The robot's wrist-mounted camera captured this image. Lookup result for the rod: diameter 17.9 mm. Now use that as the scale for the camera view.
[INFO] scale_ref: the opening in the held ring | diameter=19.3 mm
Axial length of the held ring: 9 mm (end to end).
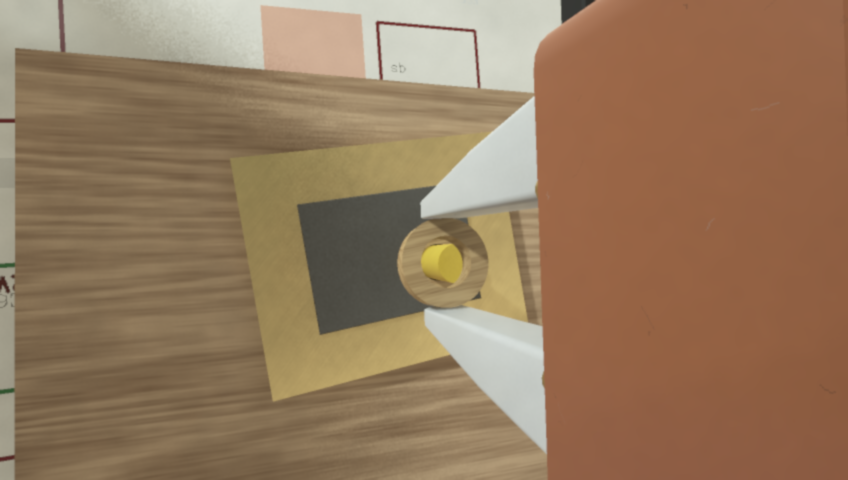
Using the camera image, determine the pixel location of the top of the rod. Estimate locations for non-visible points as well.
(457, 263)

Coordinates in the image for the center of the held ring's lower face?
(439, 263)

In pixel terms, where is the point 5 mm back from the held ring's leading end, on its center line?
(443, 262)

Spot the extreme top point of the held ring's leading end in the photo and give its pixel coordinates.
(440, 221)

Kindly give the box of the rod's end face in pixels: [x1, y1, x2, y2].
[438, 243, 475, 283]

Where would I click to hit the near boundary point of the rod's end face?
(438, 262)

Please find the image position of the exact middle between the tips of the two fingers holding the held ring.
(440, 262)

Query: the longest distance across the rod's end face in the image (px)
40 px

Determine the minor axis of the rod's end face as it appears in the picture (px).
37 px

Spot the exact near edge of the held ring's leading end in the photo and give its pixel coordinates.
(397, 260)

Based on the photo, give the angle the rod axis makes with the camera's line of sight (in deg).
20°

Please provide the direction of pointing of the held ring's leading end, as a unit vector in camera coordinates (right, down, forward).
[-0.25, 0.14, 0.96]

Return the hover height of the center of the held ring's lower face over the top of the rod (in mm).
18.5 mm

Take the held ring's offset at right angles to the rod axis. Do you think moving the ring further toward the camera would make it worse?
Yes

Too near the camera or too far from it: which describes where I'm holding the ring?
Too near the camera.

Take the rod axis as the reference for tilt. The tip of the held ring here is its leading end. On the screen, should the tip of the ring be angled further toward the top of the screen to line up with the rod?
Yes

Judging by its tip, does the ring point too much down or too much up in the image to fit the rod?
down

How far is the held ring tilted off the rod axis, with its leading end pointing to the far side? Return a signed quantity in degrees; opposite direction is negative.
0
